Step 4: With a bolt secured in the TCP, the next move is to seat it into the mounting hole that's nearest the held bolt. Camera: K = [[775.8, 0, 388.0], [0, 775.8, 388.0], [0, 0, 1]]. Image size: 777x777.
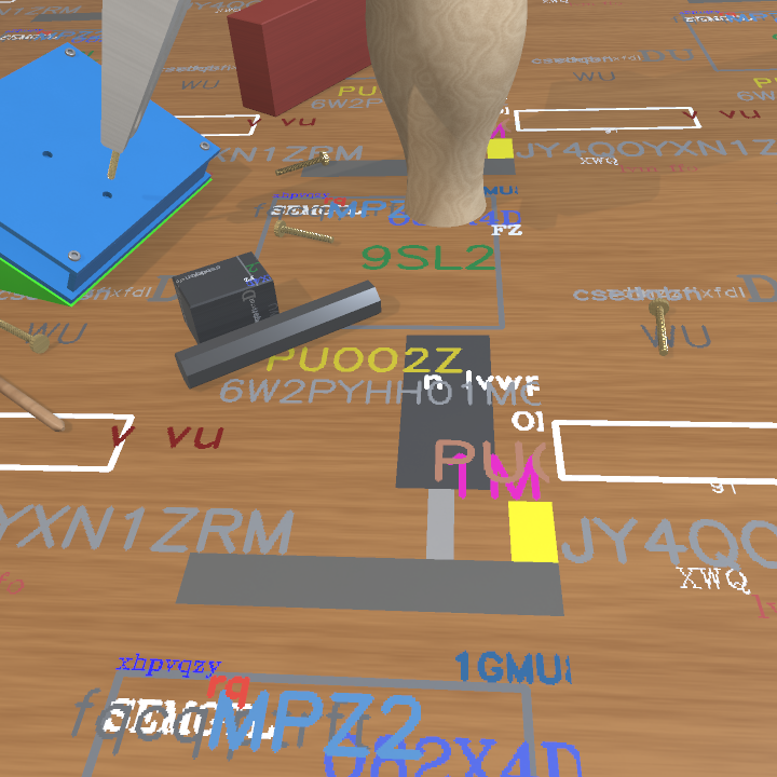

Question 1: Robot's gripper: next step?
It's lined up and straight, so slide it straight in.
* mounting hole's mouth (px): (107, 195)
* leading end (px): (110, 177)
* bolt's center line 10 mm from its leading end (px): (114, 159)
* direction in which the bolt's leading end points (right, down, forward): [-0.43, 0.51, 0.75]
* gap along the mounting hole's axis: 10.3 mm
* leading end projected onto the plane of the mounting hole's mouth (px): (106, 194)
